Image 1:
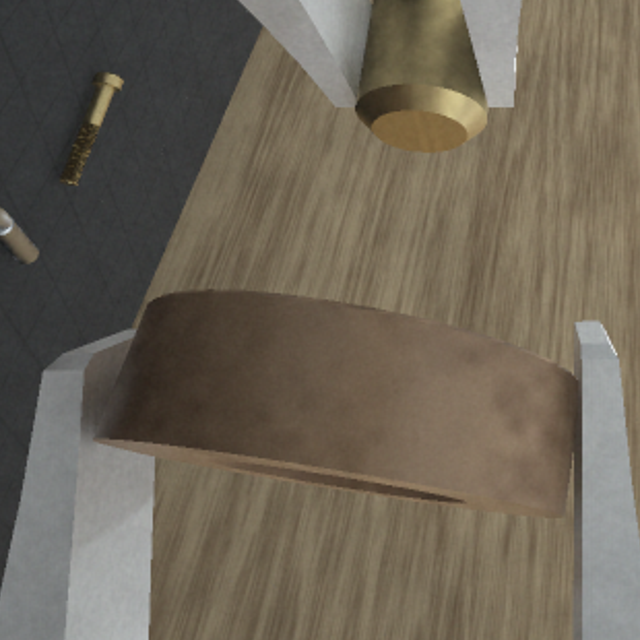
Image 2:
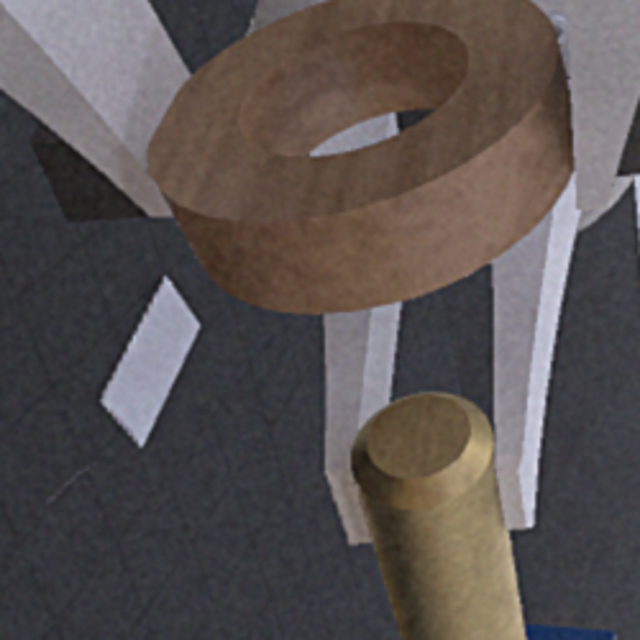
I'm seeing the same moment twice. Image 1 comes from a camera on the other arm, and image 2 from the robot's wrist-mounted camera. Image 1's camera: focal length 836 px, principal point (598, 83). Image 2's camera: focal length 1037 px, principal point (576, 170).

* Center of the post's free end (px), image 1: (420, 132)
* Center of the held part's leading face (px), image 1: (372, 354)
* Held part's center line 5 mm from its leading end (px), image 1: (356, 417)
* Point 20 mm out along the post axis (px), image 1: (398, 317)
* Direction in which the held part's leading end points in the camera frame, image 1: [0.13, -0.86, 0.49]
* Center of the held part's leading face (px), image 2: (388, 173)
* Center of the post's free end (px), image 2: (419, 434)
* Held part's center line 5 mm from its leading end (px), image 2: (371, 129)
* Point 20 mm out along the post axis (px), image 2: (385, 286)
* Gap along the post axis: 25.4 mm
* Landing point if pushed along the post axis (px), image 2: (427, 364)
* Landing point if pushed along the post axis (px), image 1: (406, 91)
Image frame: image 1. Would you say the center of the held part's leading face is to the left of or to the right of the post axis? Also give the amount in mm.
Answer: Left, 1.8 mm
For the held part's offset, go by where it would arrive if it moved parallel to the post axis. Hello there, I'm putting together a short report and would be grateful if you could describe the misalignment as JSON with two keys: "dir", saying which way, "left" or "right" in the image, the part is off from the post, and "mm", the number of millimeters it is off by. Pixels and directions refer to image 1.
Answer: {"dir": "left", "mm": 1.8}
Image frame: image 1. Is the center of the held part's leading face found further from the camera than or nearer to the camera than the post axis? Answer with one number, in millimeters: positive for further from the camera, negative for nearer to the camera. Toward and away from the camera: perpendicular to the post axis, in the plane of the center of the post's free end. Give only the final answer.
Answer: -9.0
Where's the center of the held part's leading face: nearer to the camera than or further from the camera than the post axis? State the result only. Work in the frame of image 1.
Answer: Nearer
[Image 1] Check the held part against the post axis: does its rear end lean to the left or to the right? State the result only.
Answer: Left
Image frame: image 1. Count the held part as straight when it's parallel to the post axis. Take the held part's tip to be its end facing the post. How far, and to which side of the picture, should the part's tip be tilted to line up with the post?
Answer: 7° to the left
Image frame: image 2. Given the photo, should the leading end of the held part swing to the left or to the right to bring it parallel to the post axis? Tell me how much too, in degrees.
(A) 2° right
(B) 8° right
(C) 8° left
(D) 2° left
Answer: C
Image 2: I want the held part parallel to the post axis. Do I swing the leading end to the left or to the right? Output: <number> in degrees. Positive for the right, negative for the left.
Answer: -8
